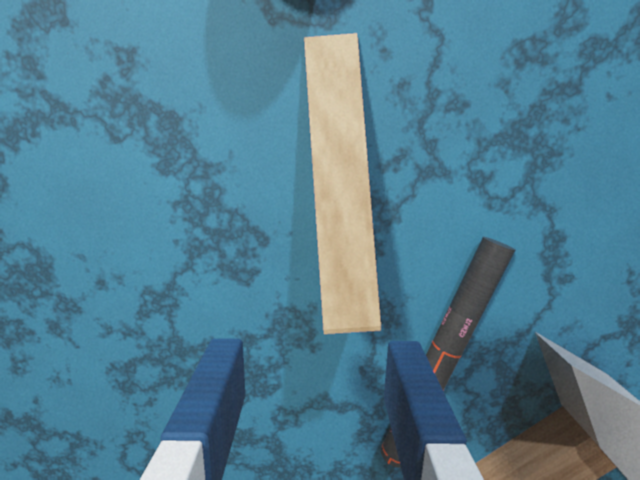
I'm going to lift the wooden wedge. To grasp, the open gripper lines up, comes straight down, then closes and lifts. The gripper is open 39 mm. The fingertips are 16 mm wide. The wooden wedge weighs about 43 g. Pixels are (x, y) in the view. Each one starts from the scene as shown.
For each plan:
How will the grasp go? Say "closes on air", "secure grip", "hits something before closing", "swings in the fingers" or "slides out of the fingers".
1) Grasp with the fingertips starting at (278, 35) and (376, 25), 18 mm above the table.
closes on air
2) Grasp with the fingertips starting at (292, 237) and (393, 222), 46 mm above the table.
closes on air
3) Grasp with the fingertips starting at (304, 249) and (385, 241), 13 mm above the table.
secure grip
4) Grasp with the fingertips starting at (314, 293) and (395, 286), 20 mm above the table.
secure grip
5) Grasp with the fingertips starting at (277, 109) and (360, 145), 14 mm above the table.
hits something before closing
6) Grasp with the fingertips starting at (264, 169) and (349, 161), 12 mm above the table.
hits something before closing
